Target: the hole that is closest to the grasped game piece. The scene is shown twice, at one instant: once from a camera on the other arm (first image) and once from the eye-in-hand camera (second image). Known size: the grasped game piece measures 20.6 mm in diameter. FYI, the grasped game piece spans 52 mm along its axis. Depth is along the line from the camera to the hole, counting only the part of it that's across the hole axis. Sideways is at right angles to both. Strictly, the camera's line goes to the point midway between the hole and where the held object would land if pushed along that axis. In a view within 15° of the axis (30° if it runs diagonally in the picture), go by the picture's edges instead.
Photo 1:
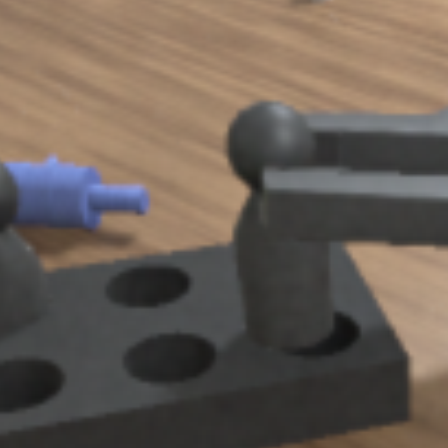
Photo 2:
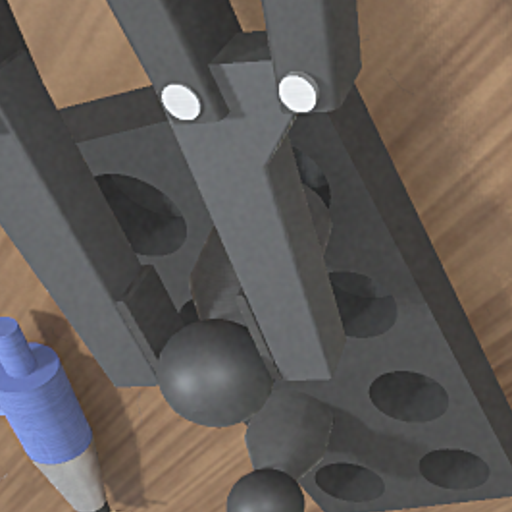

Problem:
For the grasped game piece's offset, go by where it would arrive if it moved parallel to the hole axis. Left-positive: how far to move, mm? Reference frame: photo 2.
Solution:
2.6 mm
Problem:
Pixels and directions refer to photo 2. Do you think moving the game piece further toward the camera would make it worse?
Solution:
No
